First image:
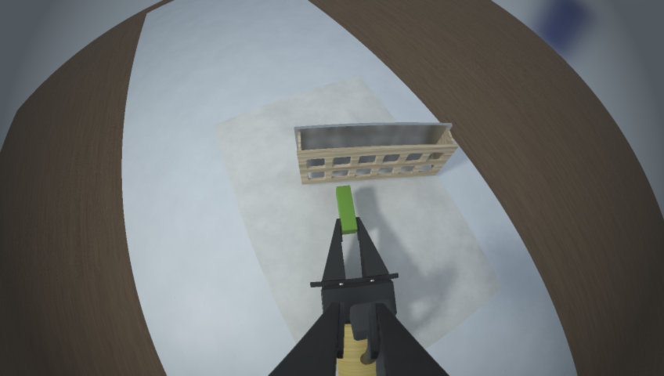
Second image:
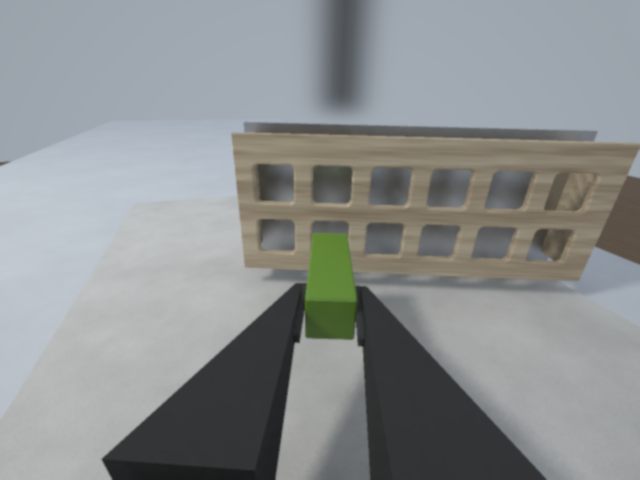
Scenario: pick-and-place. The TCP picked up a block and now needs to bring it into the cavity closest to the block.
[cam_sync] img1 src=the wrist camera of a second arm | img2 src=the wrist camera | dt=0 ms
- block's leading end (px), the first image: [342, 188]
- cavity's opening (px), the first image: [340, 174]
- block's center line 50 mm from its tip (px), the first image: [348, 225]
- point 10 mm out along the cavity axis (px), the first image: [341, 181]
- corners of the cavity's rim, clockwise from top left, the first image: [332, 171], [349, 170], [347, 177], [331, 178]
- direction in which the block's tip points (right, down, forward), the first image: [-0.12, -0.88, 0.45]
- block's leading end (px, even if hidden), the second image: [329, 248]
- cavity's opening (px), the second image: [330, 238]
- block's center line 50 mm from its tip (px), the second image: [330, 305]
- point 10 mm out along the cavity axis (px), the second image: [329, 246]
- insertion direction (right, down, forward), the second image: [0.05, -0.44, 0.90]
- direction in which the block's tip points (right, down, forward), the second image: [0.02, -0.41, 0.91]
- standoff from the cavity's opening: 24.3 mm
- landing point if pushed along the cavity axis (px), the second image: [330, 229]
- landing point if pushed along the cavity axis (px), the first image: [340, 172]

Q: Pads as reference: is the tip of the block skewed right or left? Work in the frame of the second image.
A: left

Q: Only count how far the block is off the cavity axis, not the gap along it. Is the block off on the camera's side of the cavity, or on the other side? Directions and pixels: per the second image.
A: the camera's side

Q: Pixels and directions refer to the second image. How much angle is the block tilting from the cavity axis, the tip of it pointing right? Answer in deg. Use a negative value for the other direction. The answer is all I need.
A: -1

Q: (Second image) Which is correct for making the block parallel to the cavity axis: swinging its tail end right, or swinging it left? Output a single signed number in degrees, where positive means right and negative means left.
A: -1

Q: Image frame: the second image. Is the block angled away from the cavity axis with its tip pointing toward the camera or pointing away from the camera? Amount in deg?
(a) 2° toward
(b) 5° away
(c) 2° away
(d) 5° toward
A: c

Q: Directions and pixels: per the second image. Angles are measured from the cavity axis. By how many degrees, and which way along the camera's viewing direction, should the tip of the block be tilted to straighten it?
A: 2° toward the camera

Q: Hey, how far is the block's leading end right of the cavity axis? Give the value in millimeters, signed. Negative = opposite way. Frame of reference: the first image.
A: +0.7

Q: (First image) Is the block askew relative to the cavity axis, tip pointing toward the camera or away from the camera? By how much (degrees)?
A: away, 2°

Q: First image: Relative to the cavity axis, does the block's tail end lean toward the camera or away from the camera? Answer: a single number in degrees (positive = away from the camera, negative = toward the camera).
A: -2
